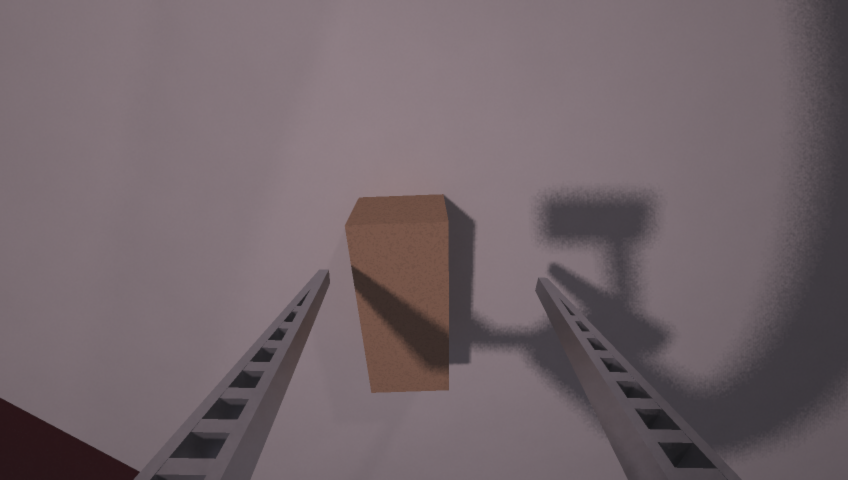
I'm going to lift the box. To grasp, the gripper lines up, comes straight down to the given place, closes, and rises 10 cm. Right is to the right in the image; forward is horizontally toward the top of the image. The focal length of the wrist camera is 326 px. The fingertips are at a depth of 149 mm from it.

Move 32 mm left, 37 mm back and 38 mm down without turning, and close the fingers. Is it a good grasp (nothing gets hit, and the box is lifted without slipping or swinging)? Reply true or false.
true
